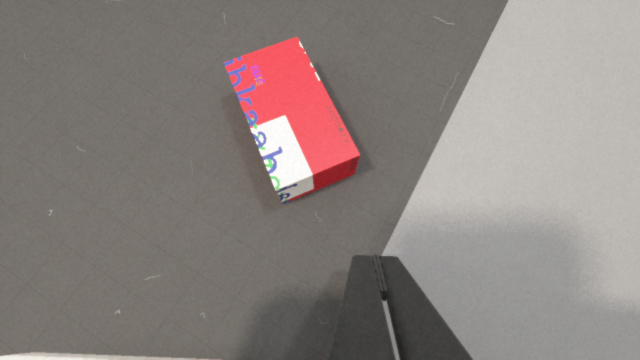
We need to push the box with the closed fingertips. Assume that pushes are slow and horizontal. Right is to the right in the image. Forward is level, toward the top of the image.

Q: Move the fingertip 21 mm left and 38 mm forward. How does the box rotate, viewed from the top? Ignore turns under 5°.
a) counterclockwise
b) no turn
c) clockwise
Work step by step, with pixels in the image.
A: The push goes from [374, 259] to [315, 158].
In the image, it goes mostly up.
The center of mass is at [290, 119]. Projected to the push's height, it's at [288, 112].
The push's line passes through the center of mass.
Pushing up, through the center of mass, slides it with almost no turn.
Answer: b

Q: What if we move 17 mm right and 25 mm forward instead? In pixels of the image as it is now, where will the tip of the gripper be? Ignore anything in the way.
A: [416, 191]

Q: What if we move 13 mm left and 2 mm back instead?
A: [337, 264]

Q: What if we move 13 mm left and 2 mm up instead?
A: [337, 259]

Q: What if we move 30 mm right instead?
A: [462, 259]
